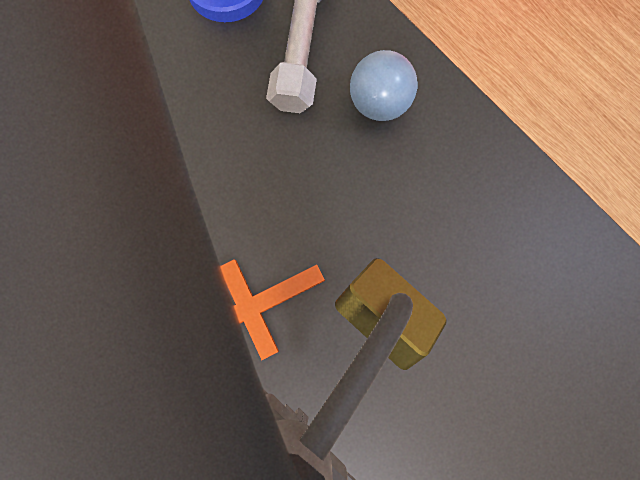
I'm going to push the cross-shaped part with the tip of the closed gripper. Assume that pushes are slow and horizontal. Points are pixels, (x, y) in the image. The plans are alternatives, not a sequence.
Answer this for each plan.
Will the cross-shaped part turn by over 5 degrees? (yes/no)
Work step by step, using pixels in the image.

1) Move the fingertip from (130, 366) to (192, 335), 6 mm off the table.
Center of mass: (248, 308)
Looking along the push, its line passes 1 mm left of the center of mass.
That leaves almost no lever to turn it.
Answer: no

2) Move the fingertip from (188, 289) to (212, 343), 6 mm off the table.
Center of mass: (248, 308)
Looking along the push, its line passes 45 mm right of the center of mass.
Pushing on the right turns it counterclockwise.
Answer: yes

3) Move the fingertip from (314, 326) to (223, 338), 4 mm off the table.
Center of mass: (248, 308)
Looking along the push, its line passes 25 mm left of the center of mass.
Pushing on the left turns it clockwise.
Answer: yes

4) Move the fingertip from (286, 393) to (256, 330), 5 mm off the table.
Center of mass: (248, 308)
Looking along the push, its line passes 2 mm left of the center of mass.
That leaves almost no lever to turn it.
Answer: no

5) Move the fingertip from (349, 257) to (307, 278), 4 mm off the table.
Center of mass: (248, 308)
Looking along the push, its line passes 1 mm right of the center of mass.
That leaves almost no lever to turn it.
Answer: no
